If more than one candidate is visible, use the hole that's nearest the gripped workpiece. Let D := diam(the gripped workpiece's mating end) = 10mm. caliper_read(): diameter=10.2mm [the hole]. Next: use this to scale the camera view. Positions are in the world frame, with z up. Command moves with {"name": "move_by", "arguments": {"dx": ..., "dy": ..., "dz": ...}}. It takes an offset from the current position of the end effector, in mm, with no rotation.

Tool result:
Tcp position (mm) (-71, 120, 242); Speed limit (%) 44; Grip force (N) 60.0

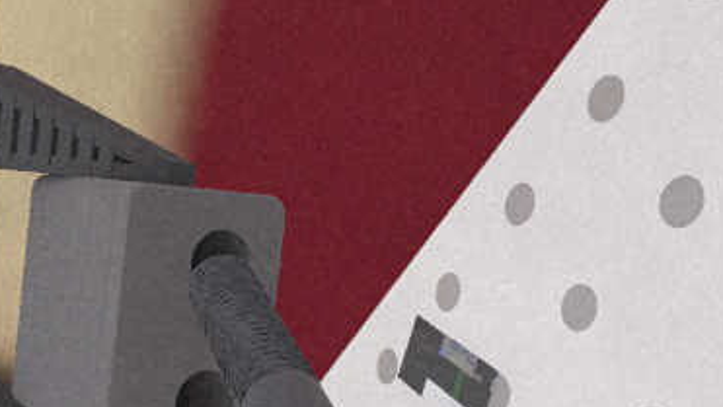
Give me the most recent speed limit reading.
44%
